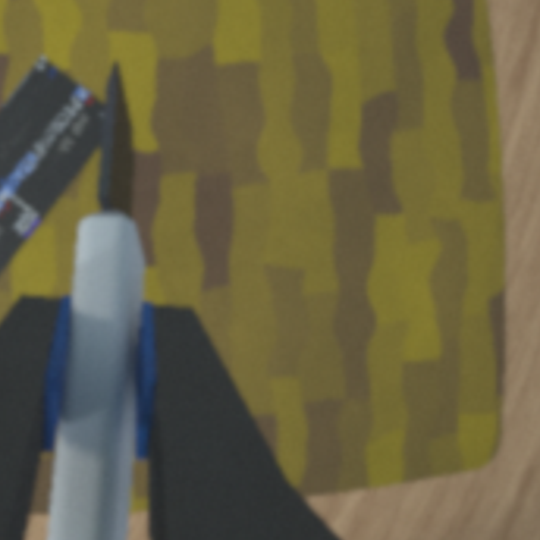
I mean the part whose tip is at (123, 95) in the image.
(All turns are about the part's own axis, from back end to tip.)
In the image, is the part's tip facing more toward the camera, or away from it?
Away

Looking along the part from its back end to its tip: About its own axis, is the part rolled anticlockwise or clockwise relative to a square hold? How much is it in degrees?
Anticlockwise, 11 degrees

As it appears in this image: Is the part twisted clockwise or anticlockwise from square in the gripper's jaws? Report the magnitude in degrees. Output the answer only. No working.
Anticlockwise, 11 degrees

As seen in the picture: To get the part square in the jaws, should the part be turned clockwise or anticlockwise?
Clockwise

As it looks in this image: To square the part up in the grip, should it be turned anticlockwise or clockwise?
Clockwise
